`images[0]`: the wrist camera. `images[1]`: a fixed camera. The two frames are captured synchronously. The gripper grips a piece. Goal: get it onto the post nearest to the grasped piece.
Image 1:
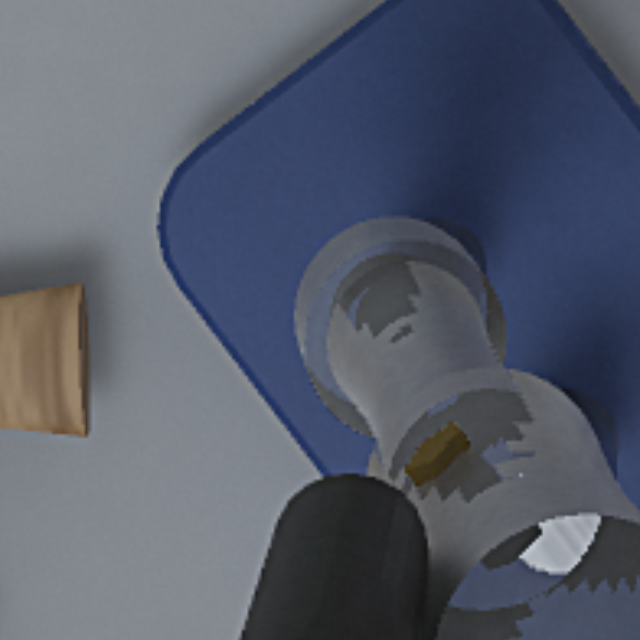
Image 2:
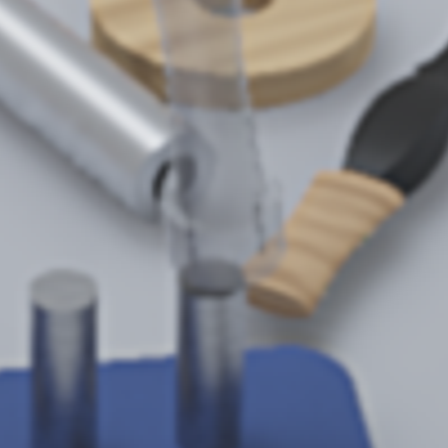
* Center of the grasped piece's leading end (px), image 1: (390, 312)
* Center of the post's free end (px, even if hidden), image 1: (411, 324)
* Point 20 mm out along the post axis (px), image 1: (388, 380)
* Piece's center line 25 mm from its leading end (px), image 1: (431, 387)
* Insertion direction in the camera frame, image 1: [0.04, 0.00, 1.00]
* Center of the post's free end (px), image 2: (210, 278)
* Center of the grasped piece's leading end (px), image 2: (227, 251)
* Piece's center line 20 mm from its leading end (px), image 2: (212, 132)
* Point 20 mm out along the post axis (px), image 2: (212, 142)
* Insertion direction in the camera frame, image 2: [-0.02, 0.87, 0.49]
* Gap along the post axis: 3.8 mm
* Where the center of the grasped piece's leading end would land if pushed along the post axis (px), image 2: (226, 276)
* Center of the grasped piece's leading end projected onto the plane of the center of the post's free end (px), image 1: (395, 303)
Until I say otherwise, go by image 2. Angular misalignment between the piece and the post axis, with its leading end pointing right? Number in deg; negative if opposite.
6
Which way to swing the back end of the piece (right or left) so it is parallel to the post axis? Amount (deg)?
6° right
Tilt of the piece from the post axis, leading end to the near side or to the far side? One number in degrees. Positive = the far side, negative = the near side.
10
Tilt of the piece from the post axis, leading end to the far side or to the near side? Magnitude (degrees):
10° to the far side
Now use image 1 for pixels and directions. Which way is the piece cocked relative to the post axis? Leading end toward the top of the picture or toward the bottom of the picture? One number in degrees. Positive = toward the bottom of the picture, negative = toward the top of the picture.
-1
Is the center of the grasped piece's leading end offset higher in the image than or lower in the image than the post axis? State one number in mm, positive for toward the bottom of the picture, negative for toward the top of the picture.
-1.6
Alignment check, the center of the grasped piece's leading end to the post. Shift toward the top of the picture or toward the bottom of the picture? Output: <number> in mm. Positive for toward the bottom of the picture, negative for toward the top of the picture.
1.6
